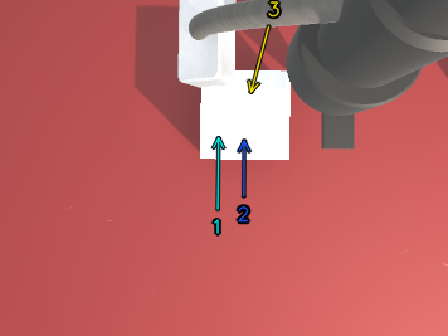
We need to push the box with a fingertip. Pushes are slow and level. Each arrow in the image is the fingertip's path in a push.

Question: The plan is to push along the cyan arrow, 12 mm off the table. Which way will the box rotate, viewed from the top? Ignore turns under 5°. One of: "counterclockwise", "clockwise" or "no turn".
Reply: clockwise
